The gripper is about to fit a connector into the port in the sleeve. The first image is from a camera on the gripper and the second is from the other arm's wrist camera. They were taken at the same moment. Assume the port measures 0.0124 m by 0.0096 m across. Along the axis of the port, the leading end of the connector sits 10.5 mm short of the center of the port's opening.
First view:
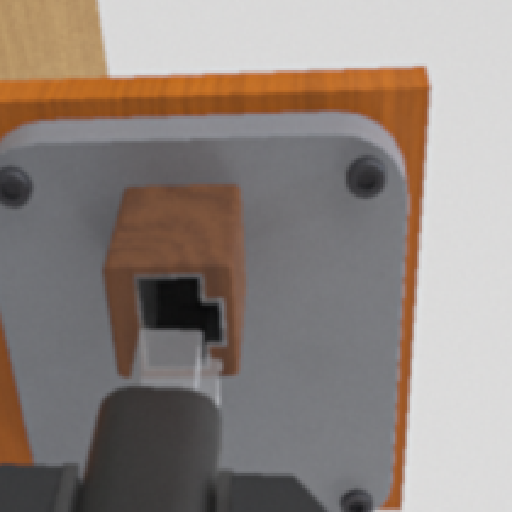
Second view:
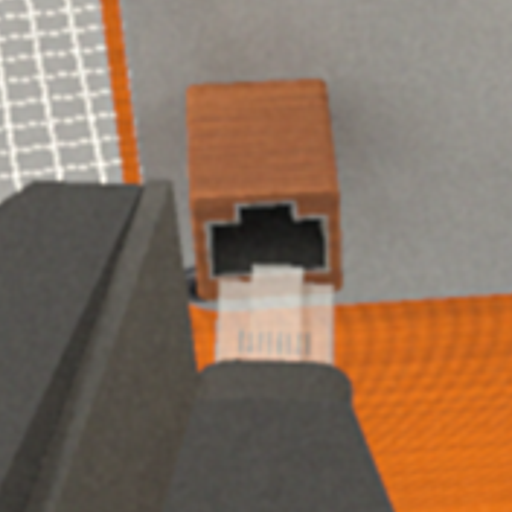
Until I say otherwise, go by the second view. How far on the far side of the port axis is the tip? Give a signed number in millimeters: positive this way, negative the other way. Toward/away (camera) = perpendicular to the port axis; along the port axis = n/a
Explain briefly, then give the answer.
The second view: tip at (275, 305), port at (268, 246)
The first view: tip at (171, 375), port at (173, 323)
Let g be the gap along the axis, d the offset away from the second view's camera, and s the offset to the right in the second view
s ≈ 0.3 mm
In the second view it looks 6.2 mm out along the axis: 0.64 g + 0.77 d = 6.2
In the first view it looks 0.7 mm across the axis (right is positive): -0.97 d + 0.23 s = 0.7
Solving: g = 10.5 mm, d = -0.7 mm
So: -0.7

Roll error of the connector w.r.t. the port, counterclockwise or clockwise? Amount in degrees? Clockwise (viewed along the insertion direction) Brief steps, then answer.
Across its tip, its midline runs from (219, 303) to (331, 307)
Matched to the port, that would run from (219, 306) to (331, 304)
So it's rolled about 5° clockwise
So: clockwise, 5°

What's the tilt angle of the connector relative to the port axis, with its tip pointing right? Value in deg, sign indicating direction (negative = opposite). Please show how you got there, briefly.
Tip at (275, 305)
10 mm back along its center line: (274, 369)
If it were straight, that would be at (280, 370)
The difference has a component of 6.7 px left
At about 10.02 px/mm, that's 6.7 / 10.02 = 0.7 mm
Its rear end leans asin(0.7 / 10) = 4° that way, so its tip points right
So: 4
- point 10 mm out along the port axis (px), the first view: (165, 370)
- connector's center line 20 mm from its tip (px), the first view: (156, 477)
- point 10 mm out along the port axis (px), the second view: (272, 307)
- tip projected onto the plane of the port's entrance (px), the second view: (271, 241)
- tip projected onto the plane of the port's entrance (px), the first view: (178, 325)
